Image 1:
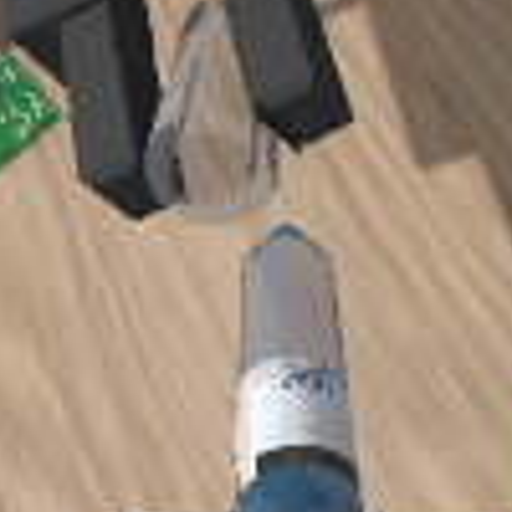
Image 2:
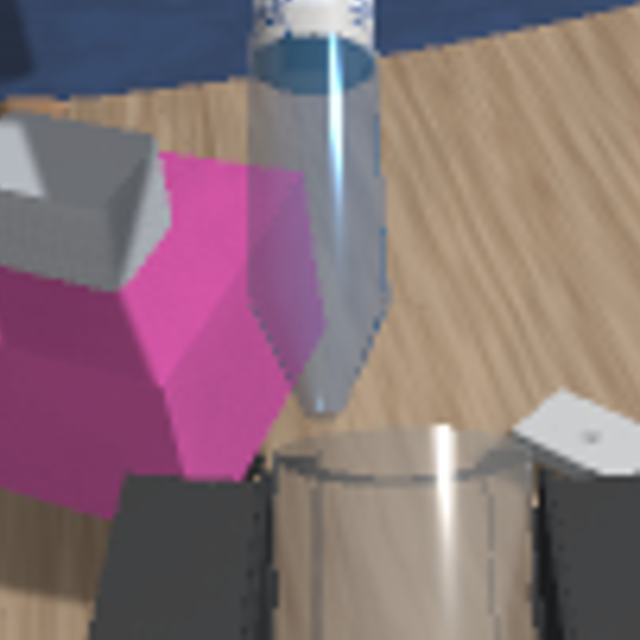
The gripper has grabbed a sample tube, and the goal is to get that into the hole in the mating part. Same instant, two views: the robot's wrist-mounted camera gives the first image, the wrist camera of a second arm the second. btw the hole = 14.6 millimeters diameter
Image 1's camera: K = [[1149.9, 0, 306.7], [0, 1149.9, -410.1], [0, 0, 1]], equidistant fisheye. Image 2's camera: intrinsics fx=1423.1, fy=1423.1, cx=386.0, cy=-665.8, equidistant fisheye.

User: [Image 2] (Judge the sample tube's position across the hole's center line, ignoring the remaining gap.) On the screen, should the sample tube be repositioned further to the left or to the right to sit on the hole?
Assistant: It should be repositioned further to the right.
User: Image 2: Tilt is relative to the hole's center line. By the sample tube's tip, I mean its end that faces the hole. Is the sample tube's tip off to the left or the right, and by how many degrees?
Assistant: The right, 1.9°
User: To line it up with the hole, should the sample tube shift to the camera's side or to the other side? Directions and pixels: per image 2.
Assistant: the camera's side
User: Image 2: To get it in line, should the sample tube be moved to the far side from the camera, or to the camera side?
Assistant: To the camera side, 12 mm.
